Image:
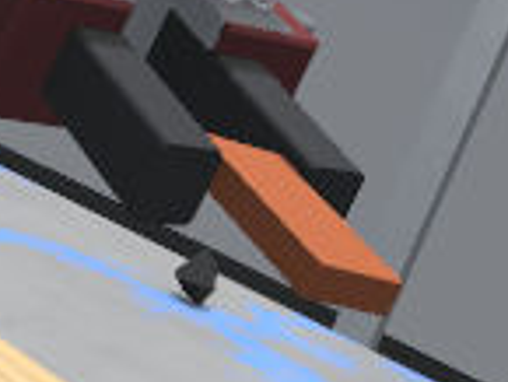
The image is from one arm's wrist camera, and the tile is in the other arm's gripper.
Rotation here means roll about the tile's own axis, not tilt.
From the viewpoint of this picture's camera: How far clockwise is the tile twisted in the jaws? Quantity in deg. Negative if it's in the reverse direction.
6
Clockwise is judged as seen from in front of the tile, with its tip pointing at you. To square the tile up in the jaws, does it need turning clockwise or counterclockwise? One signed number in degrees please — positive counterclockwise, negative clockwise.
6
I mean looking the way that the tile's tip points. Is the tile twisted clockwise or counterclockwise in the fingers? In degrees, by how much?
Counterclockwise, 6°
